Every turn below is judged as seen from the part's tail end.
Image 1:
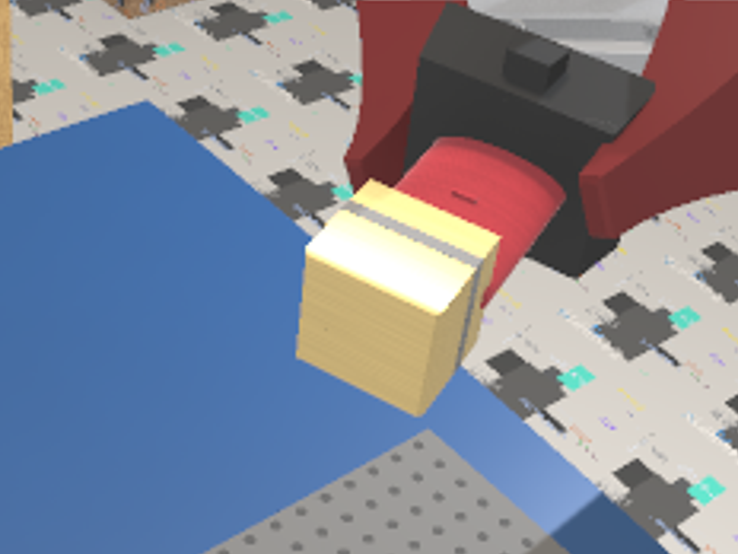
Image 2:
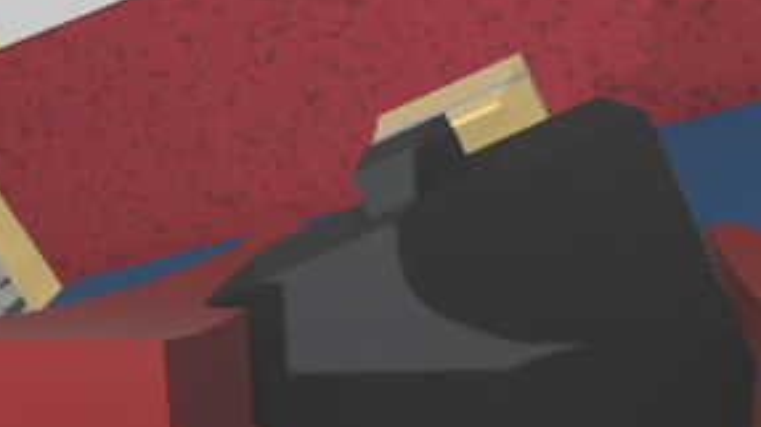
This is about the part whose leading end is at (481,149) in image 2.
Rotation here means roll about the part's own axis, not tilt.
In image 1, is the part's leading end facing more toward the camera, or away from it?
Toward
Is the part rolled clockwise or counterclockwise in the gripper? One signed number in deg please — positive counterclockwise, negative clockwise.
24
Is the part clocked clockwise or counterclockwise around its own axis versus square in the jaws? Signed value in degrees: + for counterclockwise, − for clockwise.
24
